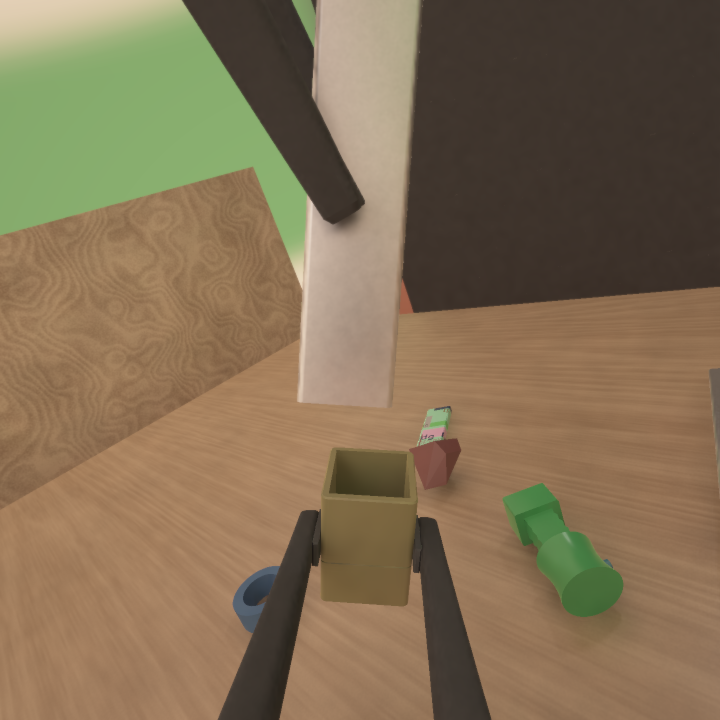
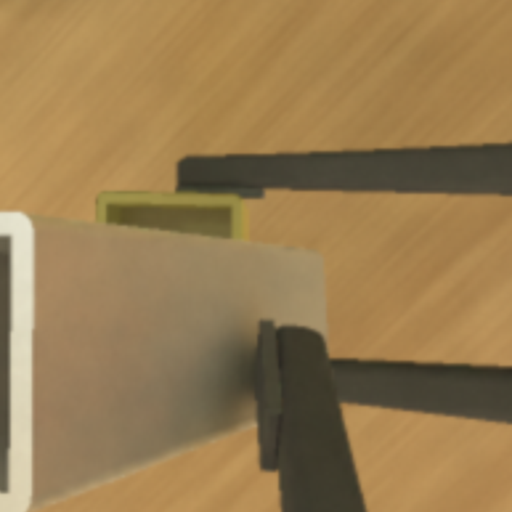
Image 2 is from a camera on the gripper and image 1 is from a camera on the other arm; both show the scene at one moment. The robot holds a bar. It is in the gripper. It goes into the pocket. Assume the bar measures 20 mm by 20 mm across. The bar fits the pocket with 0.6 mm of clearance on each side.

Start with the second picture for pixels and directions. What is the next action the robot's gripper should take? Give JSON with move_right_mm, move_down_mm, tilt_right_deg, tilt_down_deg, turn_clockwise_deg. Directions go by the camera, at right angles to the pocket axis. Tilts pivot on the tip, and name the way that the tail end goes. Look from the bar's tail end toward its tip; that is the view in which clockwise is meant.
{"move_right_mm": -15.0, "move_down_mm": -7.1, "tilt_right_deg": 14, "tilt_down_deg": 1, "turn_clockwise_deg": 3}

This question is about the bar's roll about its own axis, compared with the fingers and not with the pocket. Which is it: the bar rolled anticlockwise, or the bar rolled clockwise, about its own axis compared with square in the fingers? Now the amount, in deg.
Anticlockwise, 5.4°
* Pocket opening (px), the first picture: [370, 472]
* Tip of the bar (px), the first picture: [345, 395]
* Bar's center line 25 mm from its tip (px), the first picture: [352, 284]
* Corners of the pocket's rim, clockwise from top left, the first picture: [336, 450], [407, 454], [410, 498], [328, 493]
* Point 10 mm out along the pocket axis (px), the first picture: [372, 441]
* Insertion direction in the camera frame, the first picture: [-0.04, 0.93, 0.36]
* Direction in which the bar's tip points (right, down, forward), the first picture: [-0.07, 0.99, 0.13]
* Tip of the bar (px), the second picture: [256, 324]
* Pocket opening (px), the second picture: [167, 269]
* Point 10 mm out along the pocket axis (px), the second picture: [162, 269]
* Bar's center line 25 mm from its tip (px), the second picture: [204, 329]
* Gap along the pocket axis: 30.3 mm
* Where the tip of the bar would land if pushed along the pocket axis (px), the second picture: [259, 314]
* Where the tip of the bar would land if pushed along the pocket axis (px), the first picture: [342, 505]

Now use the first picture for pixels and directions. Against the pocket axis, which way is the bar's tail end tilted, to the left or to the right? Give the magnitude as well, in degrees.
Right, 1.5°
